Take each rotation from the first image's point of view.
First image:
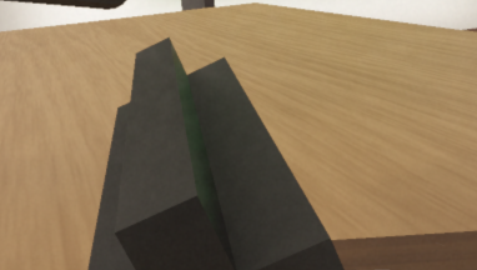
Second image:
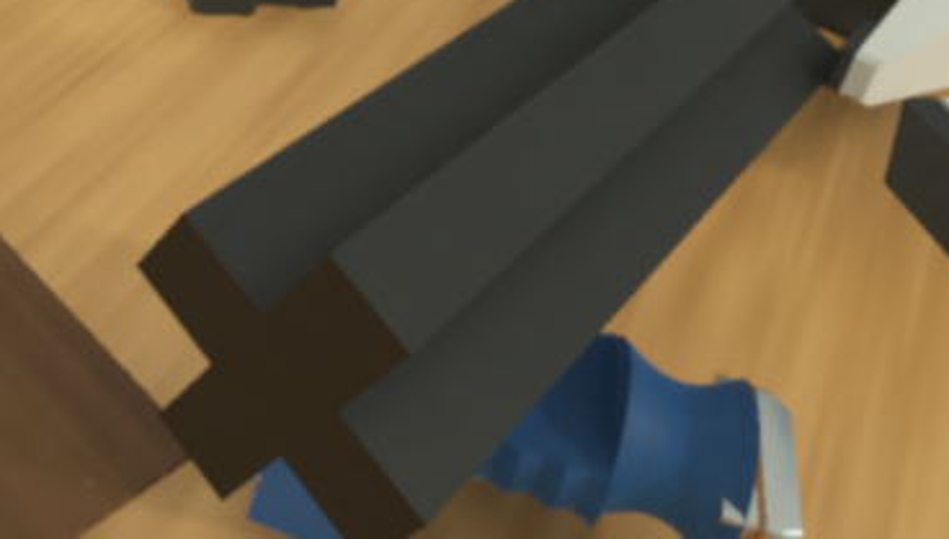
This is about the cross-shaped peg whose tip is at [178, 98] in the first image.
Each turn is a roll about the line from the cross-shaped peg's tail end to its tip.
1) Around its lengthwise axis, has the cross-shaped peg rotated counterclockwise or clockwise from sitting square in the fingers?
Counterclockwise

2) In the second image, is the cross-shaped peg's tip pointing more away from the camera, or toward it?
Toward

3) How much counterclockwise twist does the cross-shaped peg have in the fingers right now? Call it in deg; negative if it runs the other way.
25

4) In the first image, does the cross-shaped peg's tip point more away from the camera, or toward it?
Away
